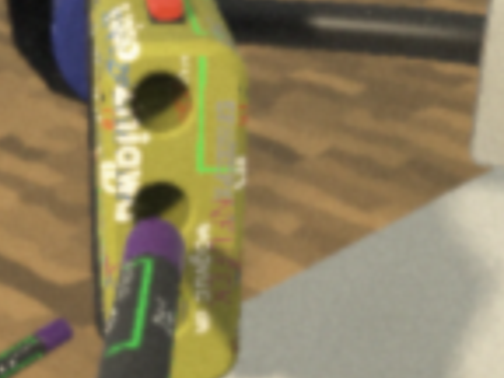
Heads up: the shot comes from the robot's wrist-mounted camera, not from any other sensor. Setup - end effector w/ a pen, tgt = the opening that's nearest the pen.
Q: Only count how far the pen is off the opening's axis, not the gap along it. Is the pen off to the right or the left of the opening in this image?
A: The left
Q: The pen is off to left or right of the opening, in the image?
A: Left
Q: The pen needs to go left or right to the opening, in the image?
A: Right
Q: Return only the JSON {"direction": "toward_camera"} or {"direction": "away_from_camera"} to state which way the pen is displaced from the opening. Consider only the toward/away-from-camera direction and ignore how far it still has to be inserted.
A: {"direction": "toward_camera"}
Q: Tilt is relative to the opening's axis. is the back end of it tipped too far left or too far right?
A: left
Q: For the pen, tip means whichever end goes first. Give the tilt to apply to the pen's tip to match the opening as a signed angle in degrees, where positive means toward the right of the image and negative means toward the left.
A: -7°
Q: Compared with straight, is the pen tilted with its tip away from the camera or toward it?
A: It's tilted with its tip away from the camera.
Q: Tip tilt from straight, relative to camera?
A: 2° away from the camera.
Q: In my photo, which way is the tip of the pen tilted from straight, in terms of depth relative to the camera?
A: Away from the camera
